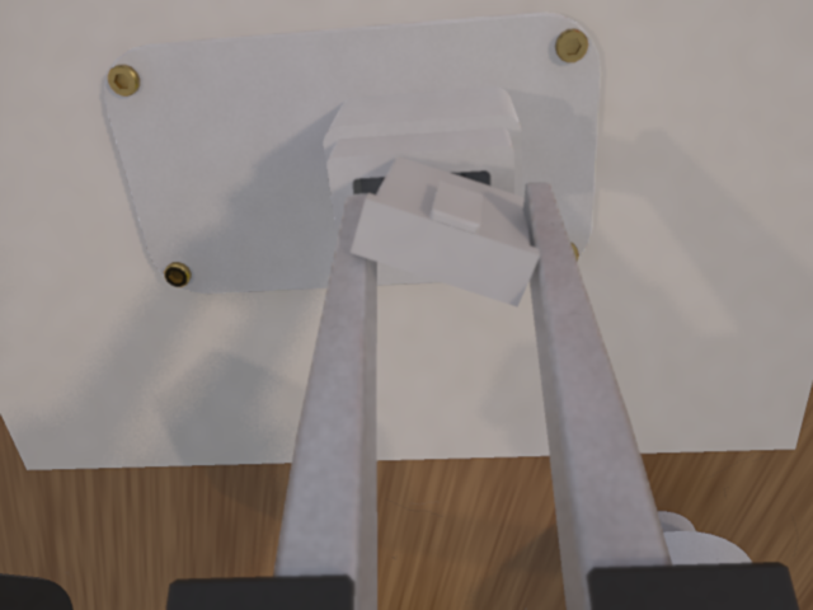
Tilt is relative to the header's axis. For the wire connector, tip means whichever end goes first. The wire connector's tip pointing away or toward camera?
away
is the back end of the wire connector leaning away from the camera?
no
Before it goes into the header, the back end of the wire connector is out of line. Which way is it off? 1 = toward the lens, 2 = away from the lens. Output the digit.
1
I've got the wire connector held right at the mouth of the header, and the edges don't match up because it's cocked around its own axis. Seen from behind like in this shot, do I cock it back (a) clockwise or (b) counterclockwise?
b
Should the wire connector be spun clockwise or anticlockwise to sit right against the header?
anticlockwise
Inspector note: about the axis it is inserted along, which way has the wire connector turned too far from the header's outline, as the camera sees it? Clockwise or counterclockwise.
clockwise
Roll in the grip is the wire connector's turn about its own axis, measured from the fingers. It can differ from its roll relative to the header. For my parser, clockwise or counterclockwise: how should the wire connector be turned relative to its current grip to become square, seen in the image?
counterclockwise
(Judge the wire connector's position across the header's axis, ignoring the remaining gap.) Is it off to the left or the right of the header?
right
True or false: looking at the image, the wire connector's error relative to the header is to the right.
True
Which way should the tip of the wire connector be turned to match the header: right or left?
Left
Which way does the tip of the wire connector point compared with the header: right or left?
Right
